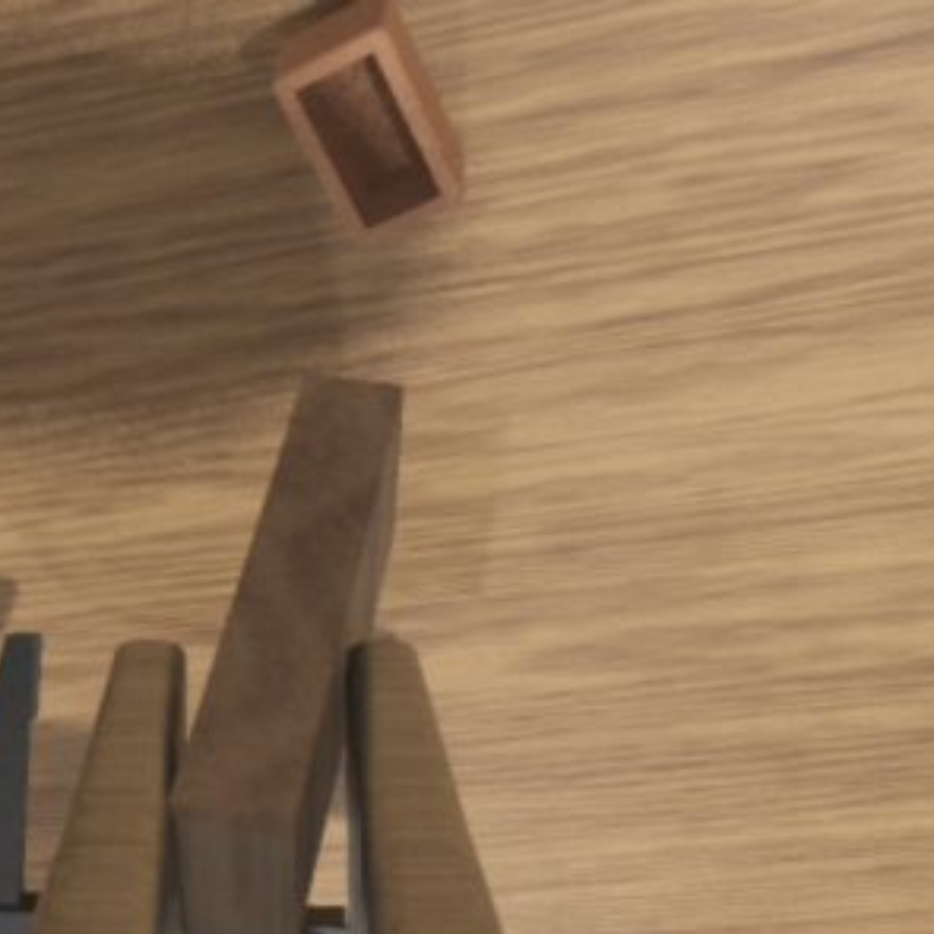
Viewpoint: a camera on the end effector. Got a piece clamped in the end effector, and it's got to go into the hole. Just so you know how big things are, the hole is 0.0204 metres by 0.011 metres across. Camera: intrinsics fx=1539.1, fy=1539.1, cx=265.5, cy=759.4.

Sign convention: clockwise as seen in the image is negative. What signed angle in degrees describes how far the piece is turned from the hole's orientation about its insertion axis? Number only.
-29
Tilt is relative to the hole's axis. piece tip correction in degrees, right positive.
-6
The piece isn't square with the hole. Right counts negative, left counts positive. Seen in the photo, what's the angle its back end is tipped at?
6°
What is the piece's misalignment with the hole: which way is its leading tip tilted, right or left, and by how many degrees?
Right, 6 degrees
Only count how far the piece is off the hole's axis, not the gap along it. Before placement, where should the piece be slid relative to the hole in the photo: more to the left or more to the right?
It should be slid more to the left.
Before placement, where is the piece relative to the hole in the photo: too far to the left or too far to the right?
It's too far to the right.
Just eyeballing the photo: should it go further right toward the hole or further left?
It should go further left.
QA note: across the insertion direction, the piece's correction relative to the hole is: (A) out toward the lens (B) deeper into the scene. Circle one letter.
A
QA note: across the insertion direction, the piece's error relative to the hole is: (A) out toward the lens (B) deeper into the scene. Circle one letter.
B
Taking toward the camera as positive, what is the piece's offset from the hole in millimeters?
-1.2 mm
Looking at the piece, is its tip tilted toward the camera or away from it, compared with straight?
toward
